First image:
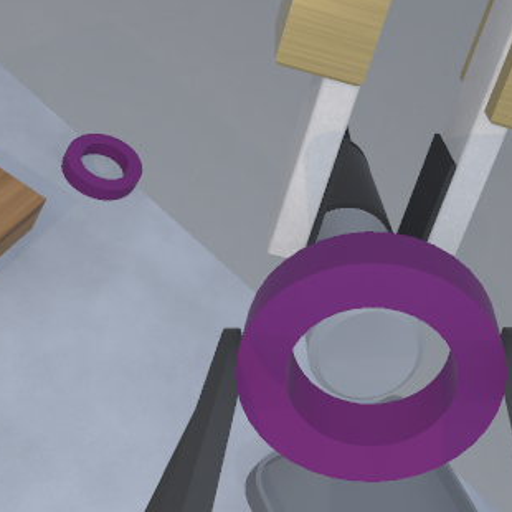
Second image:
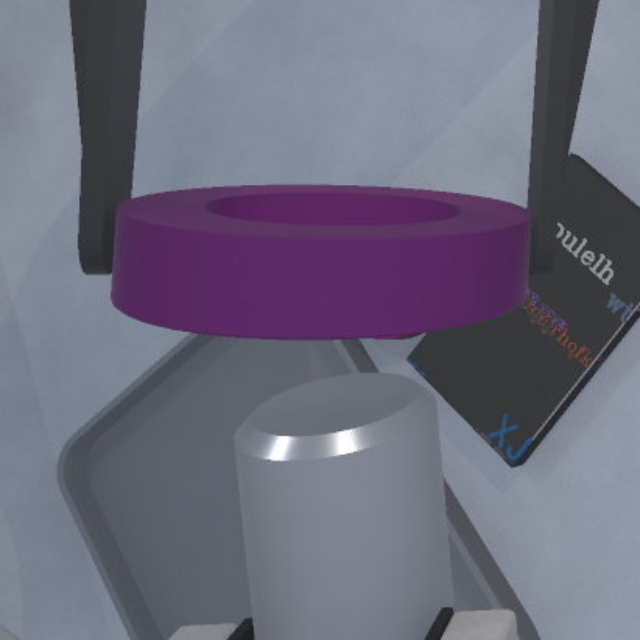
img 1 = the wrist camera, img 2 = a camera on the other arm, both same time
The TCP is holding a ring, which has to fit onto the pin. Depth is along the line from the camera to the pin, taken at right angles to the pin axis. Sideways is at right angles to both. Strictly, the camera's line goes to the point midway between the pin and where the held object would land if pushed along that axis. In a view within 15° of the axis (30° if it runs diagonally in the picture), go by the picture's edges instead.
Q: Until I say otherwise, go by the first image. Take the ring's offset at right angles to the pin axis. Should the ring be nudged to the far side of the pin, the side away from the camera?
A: Yes
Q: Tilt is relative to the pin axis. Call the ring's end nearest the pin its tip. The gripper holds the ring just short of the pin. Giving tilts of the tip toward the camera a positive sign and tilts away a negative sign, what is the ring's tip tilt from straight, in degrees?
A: +2°
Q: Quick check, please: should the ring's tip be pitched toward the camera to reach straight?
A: No
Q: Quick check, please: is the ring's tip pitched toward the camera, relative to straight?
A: Yes
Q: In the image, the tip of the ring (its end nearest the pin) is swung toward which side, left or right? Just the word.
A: right
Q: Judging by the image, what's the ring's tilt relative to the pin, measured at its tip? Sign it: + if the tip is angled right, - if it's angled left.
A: 9°
